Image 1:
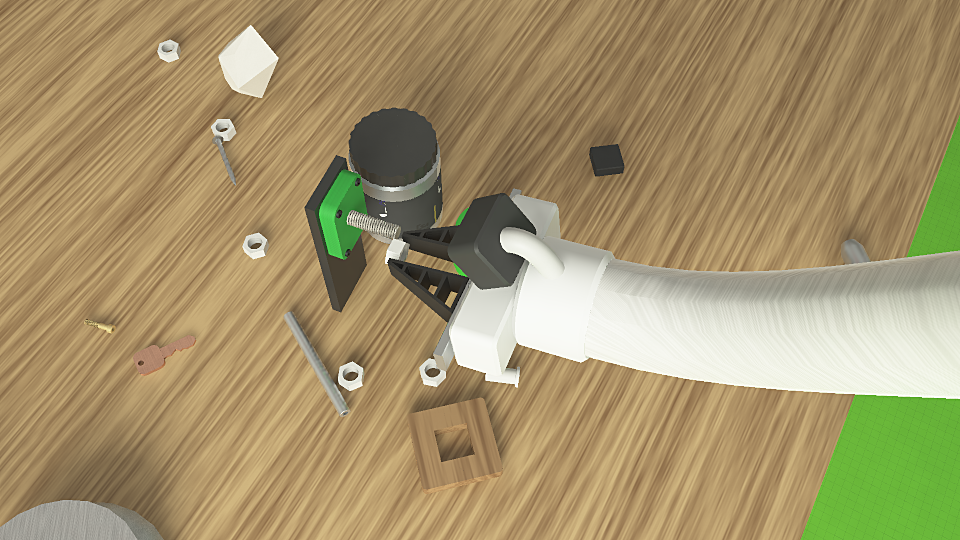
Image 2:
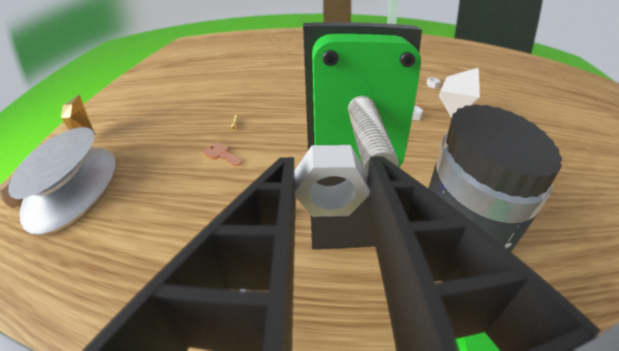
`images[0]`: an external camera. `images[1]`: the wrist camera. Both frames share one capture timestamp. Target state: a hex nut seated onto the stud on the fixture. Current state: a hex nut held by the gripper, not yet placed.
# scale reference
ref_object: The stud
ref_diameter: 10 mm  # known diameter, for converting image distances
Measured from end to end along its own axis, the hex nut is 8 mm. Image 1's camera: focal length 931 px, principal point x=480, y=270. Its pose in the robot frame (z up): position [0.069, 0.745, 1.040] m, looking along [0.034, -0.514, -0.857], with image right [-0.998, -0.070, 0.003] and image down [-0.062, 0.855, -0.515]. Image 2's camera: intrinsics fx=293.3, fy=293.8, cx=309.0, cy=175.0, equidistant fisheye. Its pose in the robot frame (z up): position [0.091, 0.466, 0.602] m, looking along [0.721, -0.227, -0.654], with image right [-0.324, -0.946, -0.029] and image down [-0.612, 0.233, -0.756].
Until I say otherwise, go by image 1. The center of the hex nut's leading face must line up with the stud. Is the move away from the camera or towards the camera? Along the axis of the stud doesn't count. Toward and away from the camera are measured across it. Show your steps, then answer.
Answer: Image 1: leading end at x=390, y=251, stud at x=397, y=233
Image 2: leading end at x=330, y=170, stud at x=381, y=166
Let g be the gap along the axis, d the offset away from image 1's camera, and s the offset downward in image 1
s ≈ 11.8 mm
In image 1 it looks -0.5 mm out along the axis: 0.96 g + 0.28 d = -0.5
In image 2 it looks -3.1 mm out along the axis: 0.66 g + 0.74 d + 0.1 s = -3.1
Solving: g = 1.6 mm, d = -7.2 mm
Answer: Away

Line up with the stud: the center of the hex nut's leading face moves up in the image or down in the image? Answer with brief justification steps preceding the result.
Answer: Leading end at x=390, y=251, stud at x=397, y=233
Gap along the axis ≈ 1.7 mm
Pushed straight on, it lands at x=388, y=250
Its miss has a component of 19.1 px down in the image
Scale that way ≈ 1.61 px/mm
Offset = 19.1 / 1.61 = 11.9 mm
Answer: Up
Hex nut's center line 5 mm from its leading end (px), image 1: x=398, y=253
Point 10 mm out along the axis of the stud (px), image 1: x=412, y=238
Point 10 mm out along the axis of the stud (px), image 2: x=389, y=192
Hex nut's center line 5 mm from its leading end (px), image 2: x=331, y=183
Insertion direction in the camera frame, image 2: [-0.02, -0.65, 0.76]
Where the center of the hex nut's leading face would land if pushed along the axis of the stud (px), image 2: x=329, y=166

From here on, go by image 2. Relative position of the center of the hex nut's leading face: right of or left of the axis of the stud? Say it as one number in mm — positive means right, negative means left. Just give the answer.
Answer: -13.3

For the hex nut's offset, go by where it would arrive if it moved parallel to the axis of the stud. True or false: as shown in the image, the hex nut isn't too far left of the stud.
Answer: False
